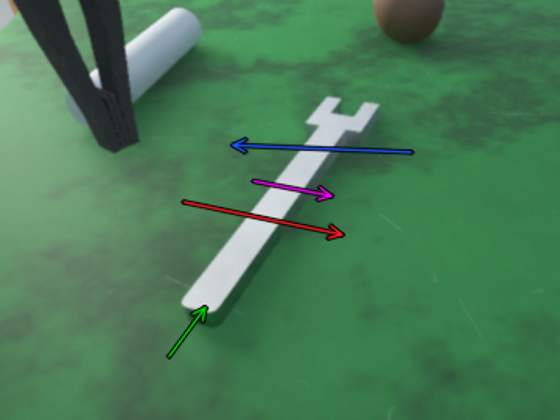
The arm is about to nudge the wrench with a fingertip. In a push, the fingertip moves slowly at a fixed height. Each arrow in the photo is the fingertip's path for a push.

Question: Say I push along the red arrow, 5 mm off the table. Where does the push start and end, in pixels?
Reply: From (183, 202) to (341, 234)

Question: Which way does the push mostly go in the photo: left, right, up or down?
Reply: right

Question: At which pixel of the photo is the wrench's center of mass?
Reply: (300, 178)

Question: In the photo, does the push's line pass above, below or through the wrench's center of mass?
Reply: Below it

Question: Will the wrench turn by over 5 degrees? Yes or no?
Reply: Yes
